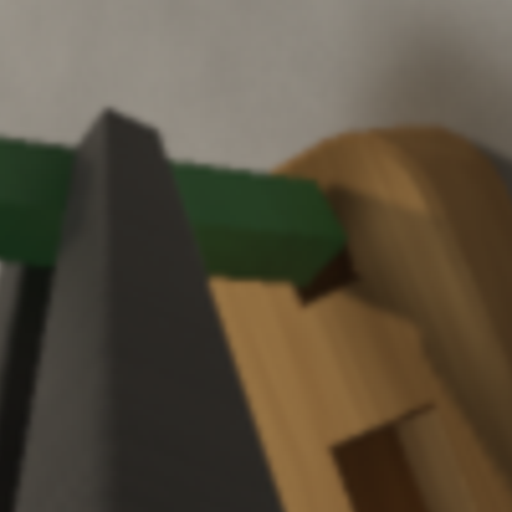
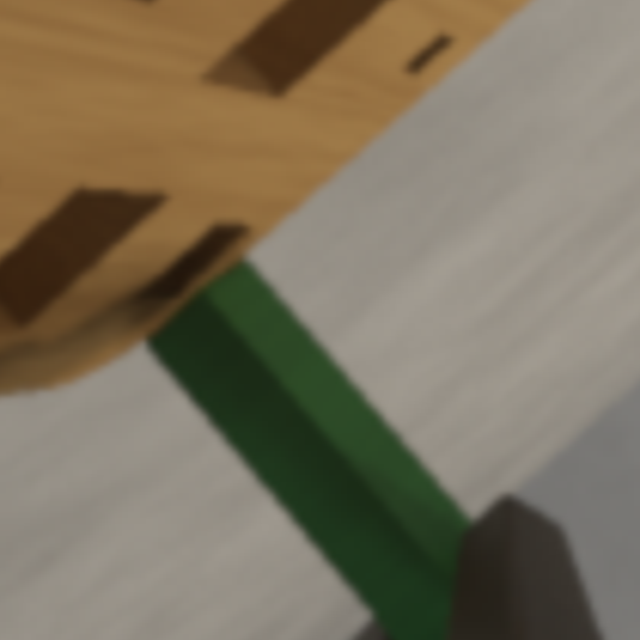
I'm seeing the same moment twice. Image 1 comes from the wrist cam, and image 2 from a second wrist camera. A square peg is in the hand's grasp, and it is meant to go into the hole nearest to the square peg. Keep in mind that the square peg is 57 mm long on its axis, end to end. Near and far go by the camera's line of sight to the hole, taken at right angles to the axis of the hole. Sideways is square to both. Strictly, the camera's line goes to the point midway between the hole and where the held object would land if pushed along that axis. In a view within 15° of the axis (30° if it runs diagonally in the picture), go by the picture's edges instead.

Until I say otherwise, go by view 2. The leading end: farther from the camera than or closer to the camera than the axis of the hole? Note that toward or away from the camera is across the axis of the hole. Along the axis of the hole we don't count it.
farther
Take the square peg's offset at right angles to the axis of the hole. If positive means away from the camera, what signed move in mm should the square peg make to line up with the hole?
-2.3 mm
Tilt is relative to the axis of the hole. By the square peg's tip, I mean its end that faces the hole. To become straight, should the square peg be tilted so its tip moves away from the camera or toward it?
It should be tilted so its tip moves away from the camera.
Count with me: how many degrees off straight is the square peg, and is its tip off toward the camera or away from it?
10 degrees, toward the camera.
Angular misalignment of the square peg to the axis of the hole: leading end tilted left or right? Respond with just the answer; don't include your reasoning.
left
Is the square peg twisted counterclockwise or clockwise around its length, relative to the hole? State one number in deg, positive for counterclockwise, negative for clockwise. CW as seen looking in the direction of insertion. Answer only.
17
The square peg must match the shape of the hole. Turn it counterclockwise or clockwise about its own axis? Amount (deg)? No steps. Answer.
17° clockwise
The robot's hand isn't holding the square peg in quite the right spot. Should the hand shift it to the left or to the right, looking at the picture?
It should shift it to the right.
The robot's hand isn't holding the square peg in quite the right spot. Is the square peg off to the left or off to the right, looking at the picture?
It's off to the left.
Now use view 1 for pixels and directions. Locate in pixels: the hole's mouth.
(313, 253)
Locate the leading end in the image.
(313, 232)
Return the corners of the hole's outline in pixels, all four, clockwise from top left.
(270, 228), (326, 197), (358, 279), (300, 308)
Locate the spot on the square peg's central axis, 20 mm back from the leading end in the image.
(183, 218)
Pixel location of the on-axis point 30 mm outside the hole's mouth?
(126, 287)
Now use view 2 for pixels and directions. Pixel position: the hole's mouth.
(195, 261)
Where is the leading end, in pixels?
(193, 297)
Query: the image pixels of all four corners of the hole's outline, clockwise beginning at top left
(133, 298), (214, 225), (255, 227), (178, 296)
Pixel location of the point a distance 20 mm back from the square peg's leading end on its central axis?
(346, 477)
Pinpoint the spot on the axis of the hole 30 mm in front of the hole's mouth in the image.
(412, 549)
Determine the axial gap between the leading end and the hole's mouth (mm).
1.8
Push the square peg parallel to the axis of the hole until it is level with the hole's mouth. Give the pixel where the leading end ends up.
(181, 281)
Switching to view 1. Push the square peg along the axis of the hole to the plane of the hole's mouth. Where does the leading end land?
(323, 231)
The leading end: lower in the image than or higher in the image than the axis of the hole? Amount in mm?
2.1 mm higher
